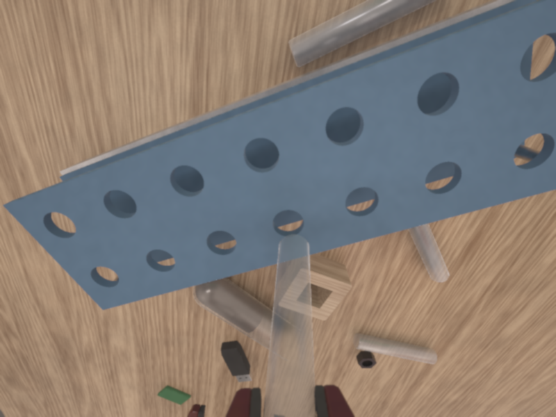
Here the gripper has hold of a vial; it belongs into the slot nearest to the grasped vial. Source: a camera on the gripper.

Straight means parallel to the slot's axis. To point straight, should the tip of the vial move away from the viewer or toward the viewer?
away

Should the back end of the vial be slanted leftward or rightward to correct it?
It should be slanted rightward.

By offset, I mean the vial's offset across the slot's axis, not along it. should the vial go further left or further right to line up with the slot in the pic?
further left

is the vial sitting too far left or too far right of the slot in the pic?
too far right

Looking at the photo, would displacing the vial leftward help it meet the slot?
Yes

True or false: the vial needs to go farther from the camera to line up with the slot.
False

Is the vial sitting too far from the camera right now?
Yes

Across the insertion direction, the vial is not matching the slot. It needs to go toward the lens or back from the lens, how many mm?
Toward the lens, 4 mm.
